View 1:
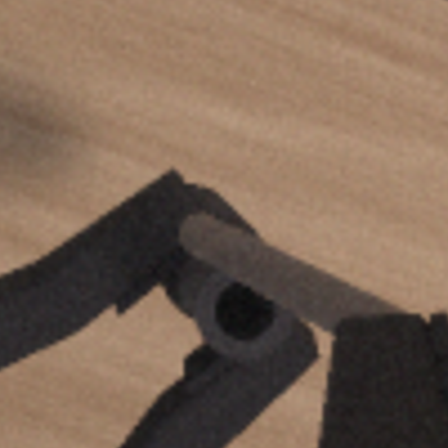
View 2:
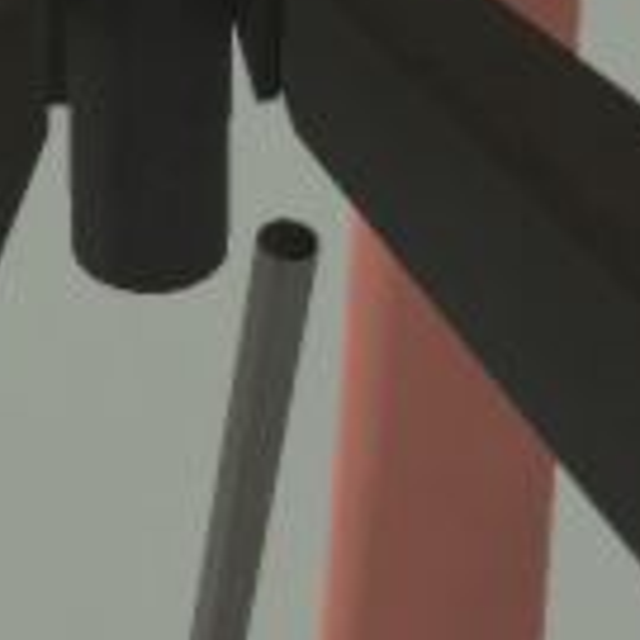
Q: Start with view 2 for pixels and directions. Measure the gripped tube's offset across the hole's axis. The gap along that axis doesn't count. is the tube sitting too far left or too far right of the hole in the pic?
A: too far right

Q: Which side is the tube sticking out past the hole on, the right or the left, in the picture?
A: right

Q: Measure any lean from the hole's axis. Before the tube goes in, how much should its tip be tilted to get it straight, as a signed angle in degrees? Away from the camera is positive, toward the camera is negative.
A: +5°

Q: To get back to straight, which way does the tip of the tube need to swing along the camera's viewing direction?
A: Away from the camera

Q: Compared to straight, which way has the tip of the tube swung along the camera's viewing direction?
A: Toward the camera

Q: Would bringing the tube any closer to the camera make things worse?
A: No

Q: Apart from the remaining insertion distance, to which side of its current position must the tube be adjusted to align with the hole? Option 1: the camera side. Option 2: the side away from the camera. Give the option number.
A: 1

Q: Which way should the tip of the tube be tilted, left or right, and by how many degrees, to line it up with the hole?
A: Left, 6 degrees

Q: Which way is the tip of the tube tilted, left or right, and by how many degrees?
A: Right, 6 degrees

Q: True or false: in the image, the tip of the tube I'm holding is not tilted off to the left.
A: True
